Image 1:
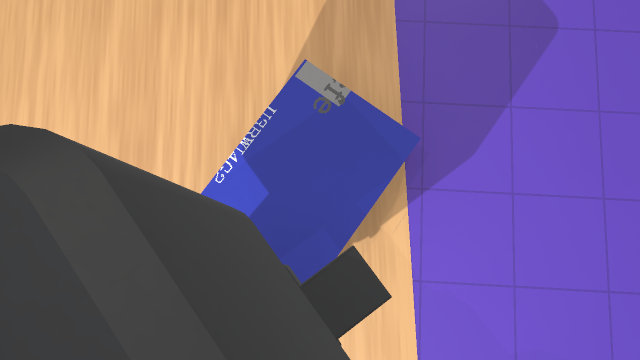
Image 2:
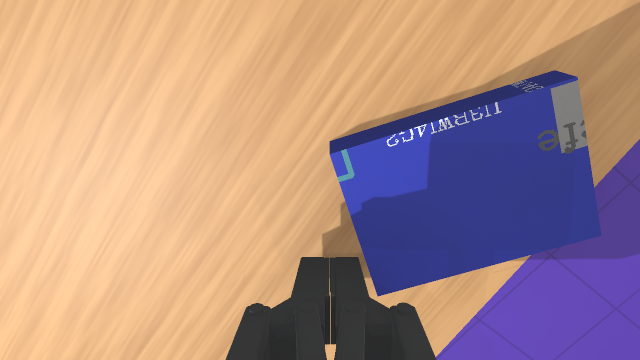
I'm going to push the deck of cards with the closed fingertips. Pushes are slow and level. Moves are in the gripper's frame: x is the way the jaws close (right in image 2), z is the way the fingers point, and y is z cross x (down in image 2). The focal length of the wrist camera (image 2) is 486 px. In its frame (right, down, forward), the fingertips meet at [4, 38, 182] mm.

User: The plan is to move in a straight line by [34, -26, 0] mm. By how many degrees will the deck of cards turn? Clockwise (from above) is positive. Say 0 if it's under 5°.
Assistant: 0

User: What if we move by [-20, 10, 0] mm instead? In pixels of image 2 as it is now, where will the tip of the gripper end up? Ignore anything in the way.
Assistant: [278, 303]

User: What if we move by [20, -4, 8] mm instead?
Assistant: [380, 259]

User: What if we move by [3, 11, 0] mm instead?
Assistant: [339, 305]
